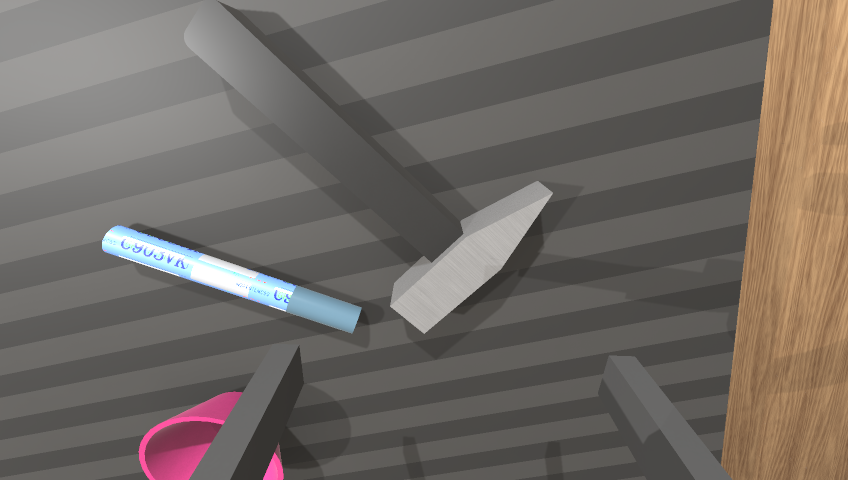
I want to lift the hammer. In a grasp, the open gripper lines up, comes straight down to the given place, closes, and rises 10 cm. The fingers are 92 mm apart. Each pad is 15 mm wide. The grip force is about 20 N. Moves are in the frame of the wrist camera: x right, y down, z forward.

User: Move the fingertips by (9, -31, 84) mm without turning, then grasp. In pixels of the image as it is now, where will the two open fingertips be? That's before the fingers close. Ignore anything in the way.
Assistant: (372, 252) and (541, 258)

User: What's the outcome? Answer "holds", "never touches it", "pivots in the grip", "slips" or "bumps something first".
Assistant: holds
